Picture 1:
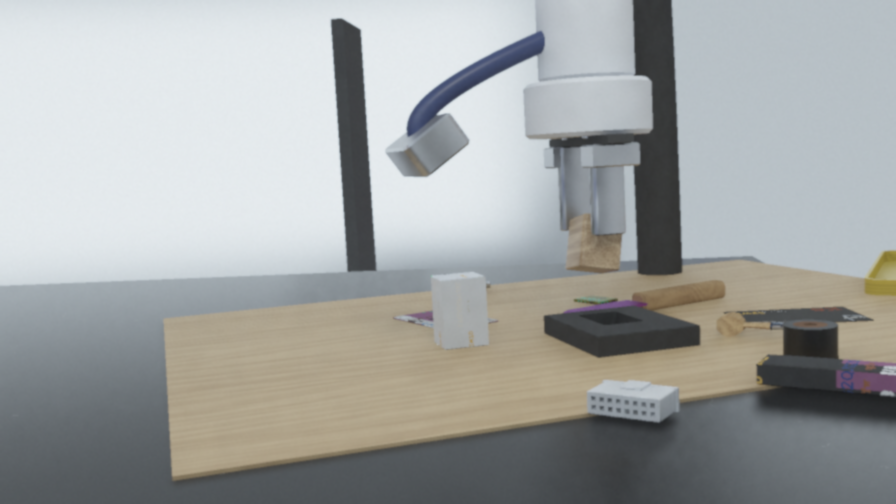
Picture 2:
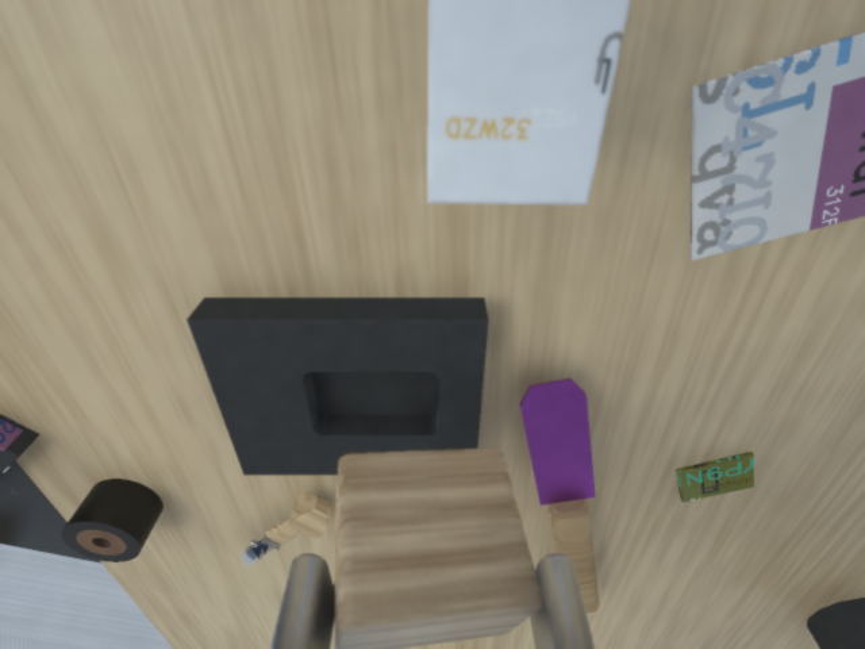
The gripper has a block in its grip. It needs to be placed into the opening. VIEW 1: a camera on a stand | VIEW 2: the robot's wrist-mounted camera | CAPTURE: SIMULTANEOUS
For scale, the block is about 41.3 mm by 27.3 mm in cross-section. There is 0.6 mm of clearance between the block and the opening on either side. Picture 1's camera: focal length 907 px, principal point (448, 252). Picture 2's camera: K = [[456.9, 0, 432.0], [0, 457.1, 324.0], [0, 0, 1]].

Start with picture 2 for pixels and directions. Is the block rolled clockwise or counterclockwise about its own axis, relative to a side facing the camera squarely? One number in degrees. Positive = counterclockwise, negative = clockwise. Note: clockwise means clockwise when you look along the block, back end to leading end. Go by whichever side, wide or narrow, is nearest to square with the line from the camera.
-12
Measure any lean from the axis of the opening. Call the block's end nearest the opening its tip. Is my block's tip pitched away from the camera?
No.
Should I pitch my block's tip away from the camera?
Yes.
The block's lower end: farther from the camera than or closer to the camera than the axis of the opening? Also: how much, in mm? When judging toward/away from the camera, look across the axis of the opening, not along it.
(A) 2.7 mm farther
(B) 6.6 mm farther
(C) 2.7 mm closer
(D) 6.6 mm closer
D
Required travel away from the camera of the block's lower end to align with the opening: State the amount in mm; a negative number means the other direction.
6.6
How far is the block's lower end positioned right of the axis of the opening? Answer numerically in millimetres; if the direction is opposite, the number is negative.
14.6
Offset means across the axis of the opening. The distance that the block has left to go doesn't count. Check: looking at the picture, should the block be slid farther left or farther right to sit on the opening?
Farther left
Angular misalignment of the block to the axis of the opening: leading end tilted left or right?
left
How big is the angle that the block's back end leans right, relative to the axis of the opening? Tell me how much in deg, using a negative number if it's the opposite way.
9
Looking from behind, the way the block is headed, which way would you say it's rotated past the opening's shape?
Clockwise.
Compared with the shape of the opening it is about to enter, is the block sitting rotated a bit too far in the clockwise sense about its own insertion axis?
Yes
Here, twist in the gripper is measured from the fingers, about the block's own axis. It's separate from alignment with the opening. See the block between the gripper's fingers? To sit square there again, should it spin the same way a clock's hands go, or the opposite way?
It should spin the opposite way to a clock's hands, by 11°.
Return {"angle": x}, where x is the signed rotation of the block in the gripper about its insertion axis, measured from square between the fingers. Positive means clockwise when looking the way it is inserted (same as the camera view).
{"angle": 11}
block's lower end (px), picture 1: (591, 270)
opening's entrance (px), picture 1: (610, 318)
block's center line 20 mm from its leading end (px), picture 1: (594, 240)
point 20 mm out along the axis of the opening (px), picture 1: (609, 288)
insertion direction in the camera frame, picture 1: [0.06, 0.99, 0.10]
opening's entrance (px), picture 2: (373, 405)
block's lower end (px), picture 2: (417, 475)
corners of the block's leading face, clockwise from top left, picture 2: (342, 453), (501, 447), (476, 493), (338, 501)
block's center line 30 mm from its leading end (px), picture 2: (432, 604)
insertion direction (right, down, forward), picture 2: [0.00, -0.57, 0.82]
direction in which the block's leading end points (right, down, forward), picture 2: [-0.14, -0.71, 0.69]
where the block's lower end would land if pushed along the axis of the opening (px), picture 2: (419, 394)
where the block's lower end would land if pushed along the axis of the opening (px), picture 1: (593, 315)
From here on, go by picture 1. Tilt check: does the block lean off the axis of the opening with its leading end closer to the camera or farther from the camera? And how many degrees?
closer, 12°
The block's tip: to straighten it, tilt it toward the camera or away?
Away, by 12°.
